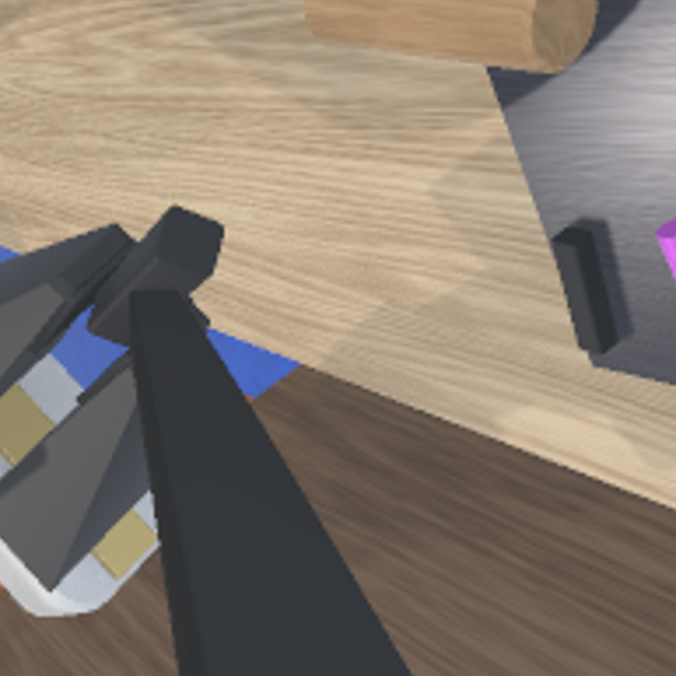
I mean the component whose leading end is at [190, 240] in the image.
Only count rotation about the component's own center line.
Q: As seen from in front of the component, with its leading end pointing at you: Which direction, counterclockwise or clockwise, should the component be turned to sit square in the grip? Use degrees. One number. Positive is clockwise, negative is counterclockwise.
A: 28
